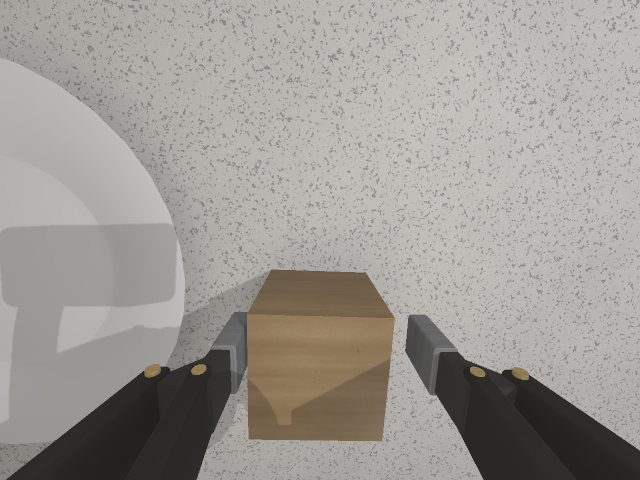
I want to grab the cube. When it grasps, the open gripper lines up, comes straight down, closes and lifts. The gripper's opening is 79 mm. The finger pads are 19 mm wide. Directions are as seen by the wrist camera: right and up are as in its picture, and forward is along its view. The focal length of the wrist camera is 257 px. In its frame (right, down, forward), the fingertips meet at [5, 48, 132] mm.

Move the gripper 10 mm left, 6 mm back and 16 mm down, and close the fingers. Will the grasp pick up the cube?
Yes.

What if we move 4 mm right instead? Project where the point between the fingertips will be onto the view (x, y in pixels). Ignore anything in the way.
[338, 332]

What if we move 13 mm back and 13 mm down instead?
[331, 370]

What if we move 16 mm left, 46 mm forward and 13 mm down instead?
[305, 327]
